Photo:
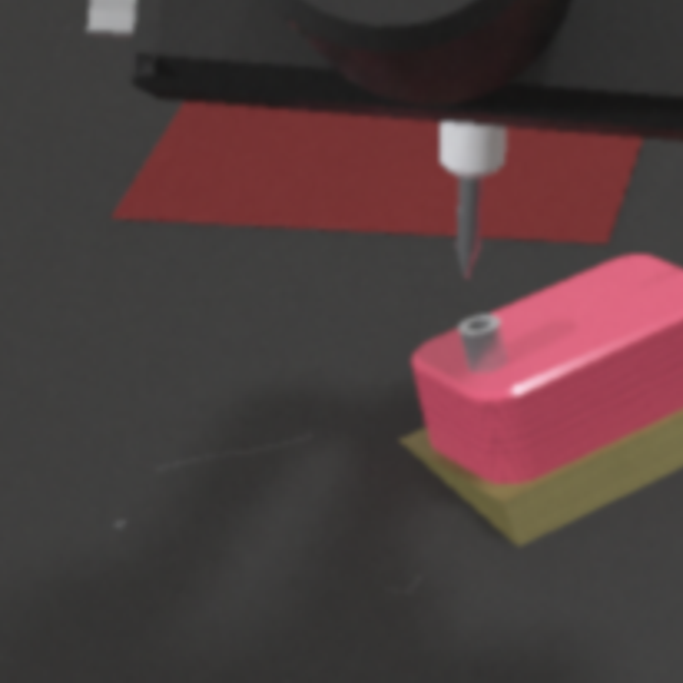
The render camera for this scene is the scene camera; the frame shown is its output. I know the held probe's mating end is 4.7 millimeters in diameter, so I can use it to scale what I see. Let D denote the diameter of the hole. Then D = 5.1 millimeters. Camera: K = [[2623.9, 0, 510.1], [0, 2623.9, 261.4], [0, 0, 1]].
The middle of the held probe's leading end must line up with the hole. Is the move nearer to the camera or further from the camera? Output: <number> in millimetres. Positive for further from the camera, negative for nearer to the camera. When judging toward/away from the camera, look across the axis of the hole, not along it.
-0.2
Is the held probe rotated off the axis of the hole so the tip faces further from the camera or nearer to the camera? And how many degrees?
3° further
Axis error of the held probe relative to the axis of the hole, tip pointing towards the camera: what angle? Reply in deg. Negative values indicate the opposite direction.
-3
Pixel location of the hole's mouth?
(479, 324)
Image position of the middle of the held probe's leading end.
(466, 277)
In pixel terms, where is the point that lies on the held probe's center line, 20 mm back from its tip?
(470, 190)
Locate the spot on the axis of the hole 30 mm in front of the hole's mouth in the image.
(451, 195)
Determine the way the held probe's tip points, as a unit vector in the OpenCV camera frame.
[-0.05, 0.90, 0.43]
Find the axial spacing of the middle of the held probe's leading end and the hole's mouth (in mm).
11.1
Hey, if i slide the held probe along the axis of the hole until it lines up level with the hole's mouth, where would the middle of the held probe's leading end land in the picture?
(476, 324)
